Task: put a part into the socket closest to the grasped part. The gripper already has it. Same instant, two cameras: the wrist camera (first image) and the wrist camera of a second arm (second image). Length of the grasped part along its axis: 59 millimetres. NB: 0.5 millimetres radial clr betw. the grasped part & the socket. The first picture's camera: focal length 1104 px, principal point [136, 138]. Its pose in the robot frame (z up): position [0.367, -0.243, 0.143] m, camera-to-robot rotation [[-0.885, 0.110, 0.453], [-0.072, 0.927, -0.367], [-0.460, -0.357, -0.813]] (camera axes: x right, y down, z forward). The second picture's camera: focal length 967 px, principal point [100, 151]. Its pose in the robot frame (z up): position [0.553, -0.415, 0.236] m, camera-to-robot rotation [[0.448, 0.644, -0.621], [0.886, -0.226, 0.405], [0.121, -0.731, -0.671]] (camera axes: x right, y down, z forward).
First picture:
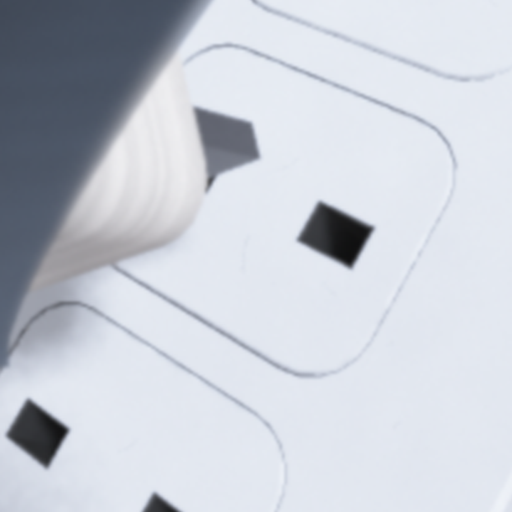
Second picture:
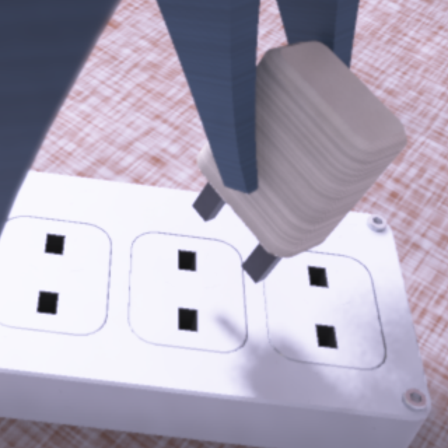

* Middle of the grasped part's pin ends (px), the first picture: [147, 183]
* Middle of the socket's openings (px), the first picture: [261, 197]
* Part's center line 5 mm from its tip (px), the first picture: [120, 179]
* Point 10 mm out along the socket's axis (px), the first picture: [229, 170]
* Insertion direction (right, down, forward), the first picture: [0.46, 0.36, 0.81]
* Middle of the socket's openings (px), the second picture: [187, 289]
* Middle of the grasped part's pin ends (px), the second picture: [226, 243]
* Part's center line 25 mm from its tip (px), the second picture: [271, 183]
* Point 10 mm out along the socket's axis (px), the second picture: [193, 266]
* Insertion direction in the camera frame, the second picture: [-0.12, 0.73, 0.67]
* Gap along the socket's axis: 22 mm
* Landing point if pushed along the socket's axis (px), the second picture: [210, 294]
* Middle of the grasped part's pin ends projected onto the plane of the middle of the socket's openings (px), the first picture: [228, 241]
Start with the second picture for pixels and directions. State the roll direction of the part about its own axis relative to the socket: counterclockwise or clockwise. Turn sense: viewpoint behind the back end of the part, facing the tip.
Counterclockwise
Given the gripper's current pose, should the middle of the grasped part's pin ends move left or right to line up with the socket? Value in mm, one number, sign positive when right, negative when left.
-7
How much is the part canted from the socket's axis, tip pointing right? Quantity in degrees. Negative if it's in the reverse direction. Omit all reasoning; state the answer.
-14.6
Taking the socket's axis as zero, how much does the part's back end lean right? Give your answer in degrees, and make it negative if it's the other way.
14.6
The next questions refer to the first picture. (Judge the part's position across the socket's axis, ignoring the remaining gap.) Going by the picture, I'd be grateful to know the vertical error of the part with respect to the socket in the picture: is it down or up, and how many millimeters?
Down, 5 mm
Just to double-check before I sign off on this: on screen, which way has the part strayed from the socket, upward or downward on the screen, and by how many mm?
Downward, 5 mm
